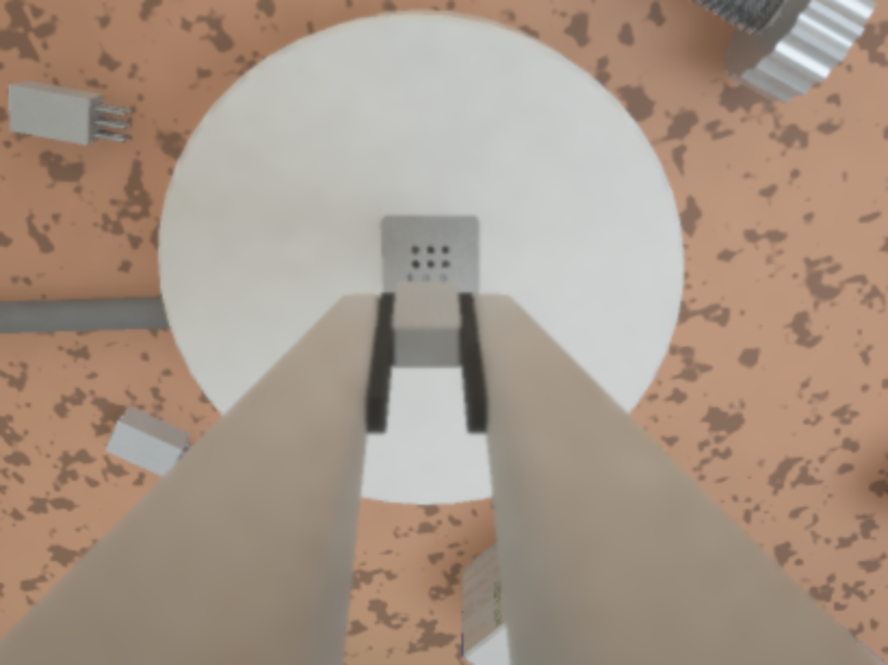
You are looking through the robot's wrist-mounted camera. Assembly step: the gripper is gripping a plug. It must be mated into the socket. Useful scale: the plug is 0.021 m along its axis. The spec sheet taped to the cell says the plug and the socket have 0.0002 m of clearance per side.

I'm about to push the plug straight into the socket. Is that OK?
No. Tilt the plug's back end 3° left, pivoting on its tip. Then push it straight in.
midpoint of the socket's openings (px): [430, 257]
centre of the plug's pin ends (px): [426, 284]
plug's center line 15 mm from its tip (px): [426, 327]
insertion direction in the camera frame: [0.05, -0.34, 0.94]
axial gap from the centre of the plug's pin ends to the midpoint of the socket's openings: 11.9 mm
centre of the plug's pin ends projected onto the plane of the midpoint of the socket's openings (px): [430, 257]
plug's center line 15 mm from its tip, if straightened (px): [421, 326]
